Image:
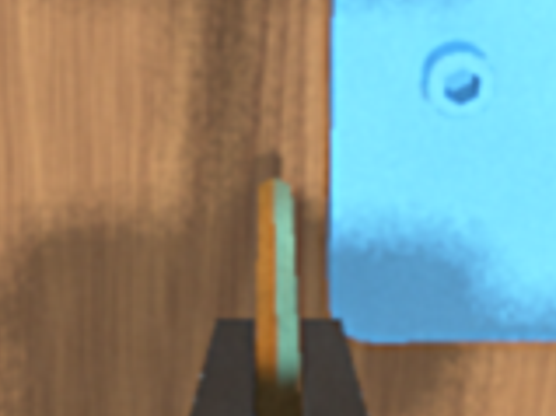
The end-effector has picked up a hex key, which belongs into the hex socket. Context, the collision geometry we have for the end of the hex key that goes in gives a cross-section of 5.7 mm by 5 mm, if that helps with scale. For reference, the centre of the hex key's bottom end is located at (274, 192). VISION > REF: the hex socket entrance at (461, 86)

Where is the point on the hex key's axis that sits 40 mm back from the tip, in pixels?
(277, 365)

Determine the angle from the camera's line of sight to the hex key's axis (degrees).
31°

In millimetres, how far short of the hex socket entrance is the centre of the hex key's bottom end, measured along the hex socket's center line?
2.7 mm

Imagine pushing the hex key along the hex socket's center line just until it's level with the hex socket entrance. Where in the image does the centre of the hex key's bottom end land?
(274, 184)

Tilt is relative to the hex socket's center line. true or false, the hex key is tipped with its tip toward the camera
true

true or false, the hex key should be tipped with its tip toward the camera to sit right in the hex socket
false

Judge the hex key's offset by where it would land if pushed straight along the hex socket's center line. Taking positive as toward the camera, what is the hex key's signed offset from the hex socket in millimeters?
-9.7 mm
